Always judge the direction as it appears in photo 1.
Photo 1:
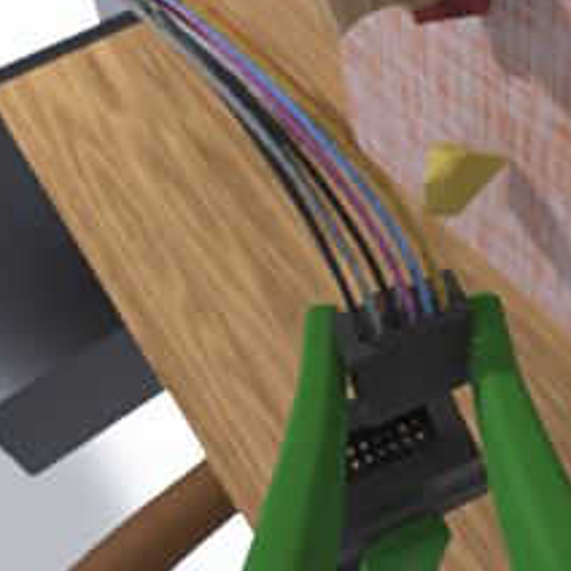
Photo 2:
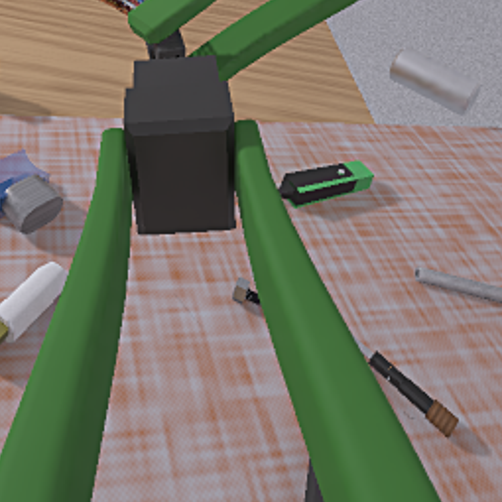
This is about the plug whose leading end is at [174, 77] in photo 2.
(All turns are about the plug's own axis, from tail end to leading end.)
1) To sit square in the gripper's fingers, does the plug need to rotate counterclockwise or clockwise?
Clockwise

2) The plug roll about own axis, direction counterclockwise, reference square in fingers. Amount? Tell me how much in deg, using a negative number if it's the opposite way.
20
